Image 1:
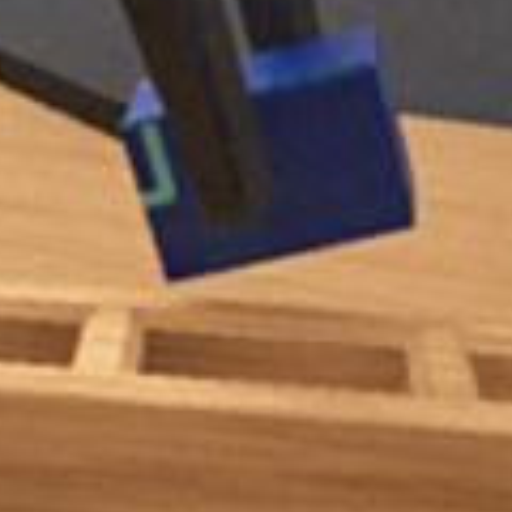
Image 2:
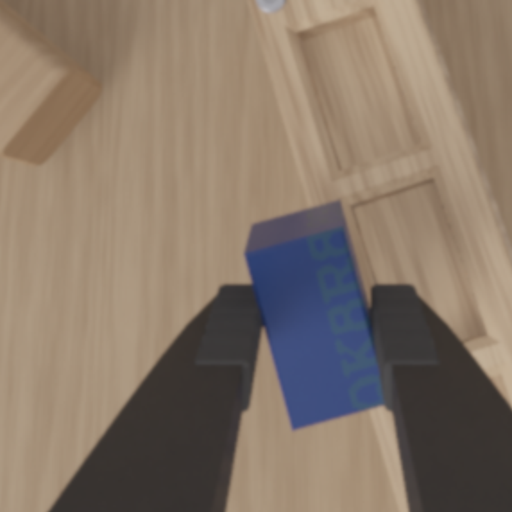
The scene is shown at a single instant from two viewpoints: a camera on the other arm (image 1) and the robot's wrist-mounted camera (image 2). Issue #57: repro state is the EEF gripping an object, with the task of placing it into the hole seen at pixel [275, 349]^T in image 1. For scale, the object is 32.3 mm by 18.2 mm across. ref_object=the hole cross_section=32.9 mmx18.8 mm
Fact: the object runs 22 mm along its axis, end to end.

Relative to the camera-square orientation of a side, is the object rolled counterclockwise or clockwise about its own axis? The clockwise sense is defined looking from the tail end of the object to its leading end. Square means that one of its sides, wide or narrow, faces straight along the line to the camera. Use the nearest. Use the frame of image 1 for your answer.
Clockwise
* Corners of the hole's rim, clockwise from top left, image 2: (348, 204), (433, 176), (487, 335), (398, 364)
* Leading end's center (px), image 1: (293, 233)
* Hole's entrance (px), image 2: (416, 267)
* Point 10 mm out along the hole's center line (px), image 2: (414, 266)
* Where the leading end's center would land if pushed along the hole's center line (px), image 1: (288, 296)
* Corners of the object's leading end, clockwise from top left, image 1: (184, 236), (410, 183), (412, 229), (172, 284)

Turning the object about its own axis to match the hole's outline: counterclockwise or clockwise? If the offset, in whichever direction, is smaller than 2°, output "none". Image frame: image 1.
Counterclockwise

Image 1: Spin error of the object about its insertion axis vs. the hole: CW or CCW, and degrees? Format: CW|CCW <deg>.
CW 3

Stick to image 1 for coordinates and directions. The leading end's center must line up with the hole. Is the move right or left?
Left
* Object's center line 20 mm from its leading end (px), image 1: (252, 90)

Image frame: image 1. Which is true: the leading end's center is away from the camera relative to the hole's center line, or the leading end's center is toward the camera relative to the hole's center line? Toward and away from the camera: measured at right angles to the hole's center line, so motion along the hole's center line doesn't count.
Away

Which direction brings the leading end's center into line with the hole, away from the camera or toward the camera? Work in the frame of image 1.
Toward
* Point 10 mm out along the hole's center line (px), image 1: (281, 272)

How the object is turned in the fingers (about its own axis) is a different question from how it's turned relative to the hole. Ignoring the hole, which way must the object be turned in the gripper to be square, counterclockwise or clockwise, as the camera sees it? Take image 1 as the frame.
It must be turned clockwise in the gripper.

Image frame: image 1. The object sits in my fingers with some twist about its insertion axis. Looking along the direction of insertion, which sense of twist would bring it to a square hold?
Clockwise
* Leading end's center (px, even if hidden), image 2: (317, 289)
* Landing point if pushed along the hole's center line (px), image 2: (323, 289)
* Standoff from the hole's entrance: 8.8 mm
